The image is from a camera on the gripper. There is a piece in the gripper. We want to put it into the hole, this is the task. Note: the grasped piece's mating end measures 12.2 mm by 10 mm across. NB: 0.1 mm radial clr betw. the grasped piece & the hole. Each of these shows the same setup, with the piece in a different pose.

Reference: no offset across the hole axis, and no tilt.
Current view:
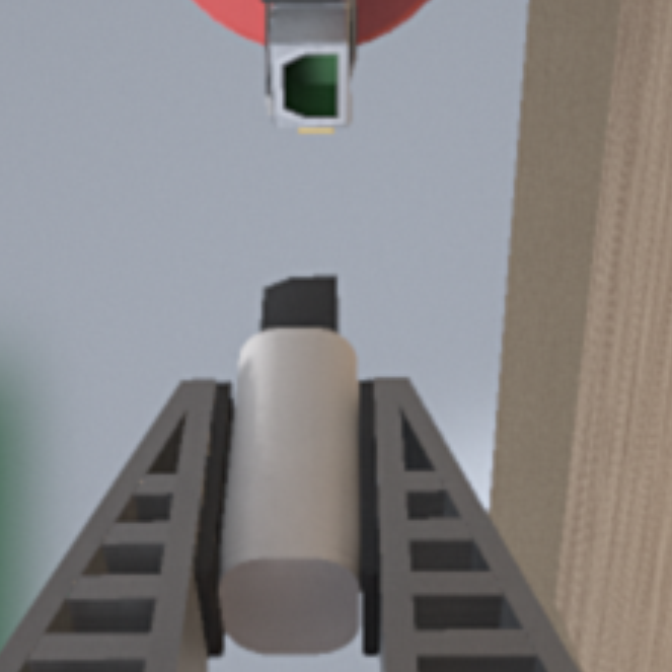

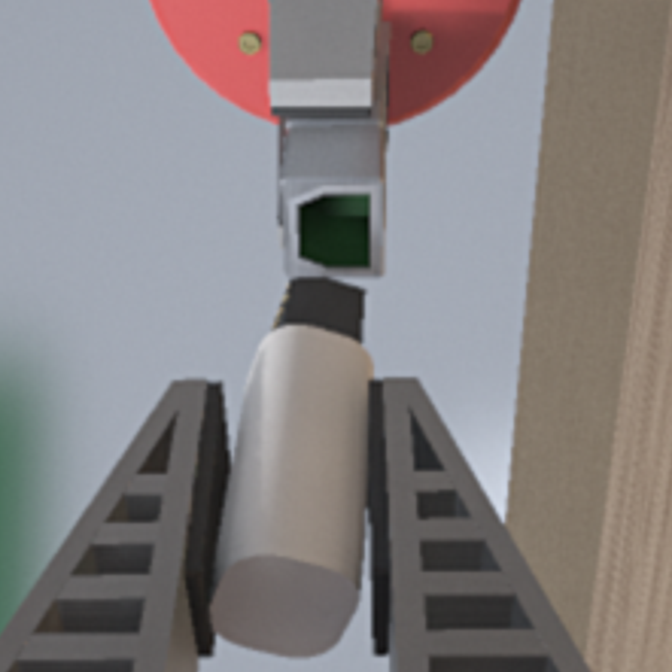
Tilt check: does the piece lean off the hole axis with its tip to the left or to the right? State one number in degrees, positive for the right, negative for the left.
2

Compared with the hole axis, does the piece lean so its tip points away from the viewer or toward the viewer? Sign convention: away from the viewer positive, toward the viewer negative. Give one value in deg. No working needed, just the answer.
0

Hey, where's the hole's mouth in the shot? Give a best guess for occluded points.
(333, 231)

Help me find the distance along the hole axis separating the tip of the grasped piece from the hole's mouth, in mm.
9.8 mm

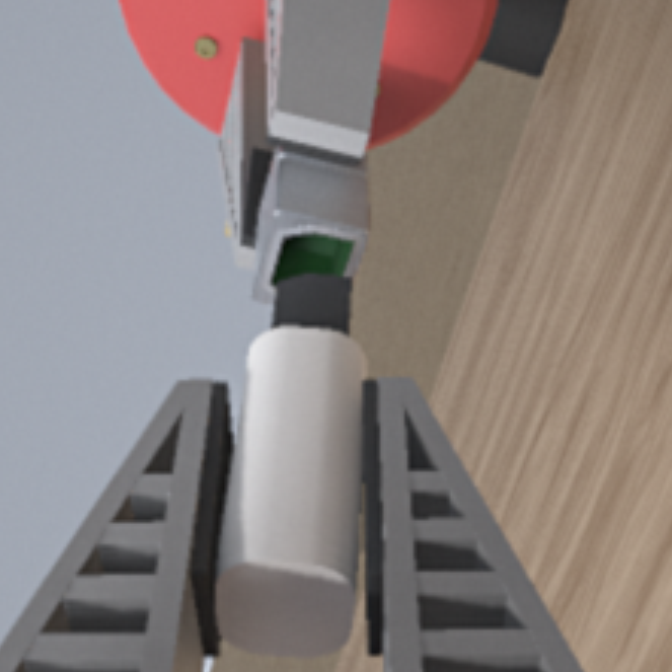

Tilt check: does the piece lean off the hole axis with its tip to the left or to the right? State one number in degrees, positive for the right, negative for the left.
2

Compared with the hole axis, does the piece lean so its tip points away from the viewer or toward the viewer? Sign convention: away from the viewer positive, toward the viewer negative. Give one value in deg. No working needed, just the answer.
-1

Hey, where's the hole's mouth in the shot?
(309, 268)

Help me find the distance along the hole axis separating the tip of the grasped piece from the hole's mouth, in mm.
12.5 mm
